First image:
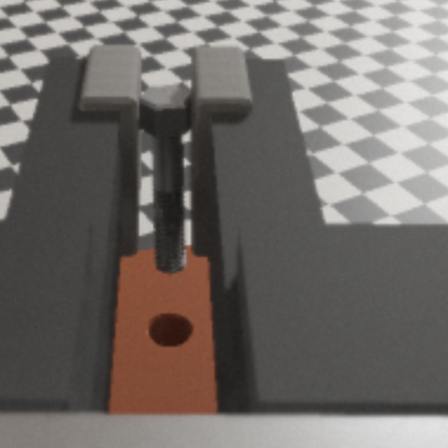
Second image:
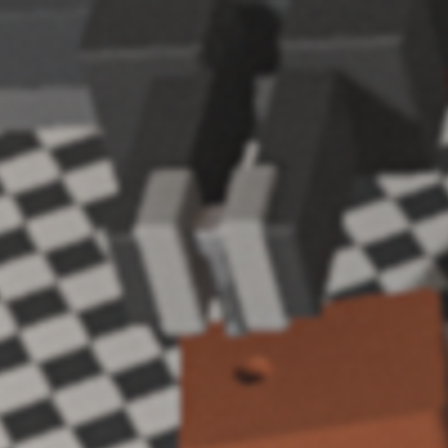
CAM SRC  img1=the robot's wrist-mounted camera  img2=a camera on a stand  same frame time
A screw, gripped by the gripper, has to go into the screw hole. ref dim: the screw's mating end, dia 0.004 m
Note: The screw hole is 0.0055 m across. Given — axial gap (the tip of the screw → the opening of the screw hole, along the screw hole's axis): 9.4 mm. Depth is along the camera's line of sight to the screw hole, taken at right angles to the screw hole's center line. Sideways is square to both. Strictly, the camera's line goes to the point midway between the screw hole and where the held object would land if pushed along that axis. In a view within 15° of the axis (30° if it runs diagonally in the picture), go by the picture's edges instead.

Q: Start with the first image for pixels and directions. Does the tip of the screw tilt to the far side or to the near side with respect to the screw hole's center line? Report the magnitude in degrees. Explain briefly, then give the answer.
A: If it were straight, the screw would be seen about 52° from end-on
It's seen about 57° from end-on
Its upper end leans 57 - 52 = 5° to the far side, so its tip points to the near side
Final answer: Near side, 5°
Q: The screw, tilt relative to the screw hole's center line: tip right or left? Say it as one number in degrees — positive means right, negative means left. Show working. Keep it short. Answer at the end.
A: Tip at (170, 265)
20 mm back along its center line: (166, 118)
If it were straight, that would be at (172, 124)
The difference has a component of 5.6 px left
At about 8.4 px/mm, that's 5.6 / 8.4 = 0.7 mm
Its upper end leans asin(0.7 / 20) = 2° that way, so its tip points right
Final answer: 2
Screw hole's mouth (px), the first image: (169, 329)
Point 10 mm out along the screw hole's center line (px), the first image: (170, 264)
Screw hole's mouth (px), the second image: (252, 371)
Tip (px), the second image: (239, 328)
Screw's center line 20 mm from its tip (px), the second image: (213, 234)
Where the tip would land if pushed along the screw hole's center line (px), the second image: (251, 374)
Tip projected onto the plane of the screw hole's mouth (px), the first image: (169, 326)
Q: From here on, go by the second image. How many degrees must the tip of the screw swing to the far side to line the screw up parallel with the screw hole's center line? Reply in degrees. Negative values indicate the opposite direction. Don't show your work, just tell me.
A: -5
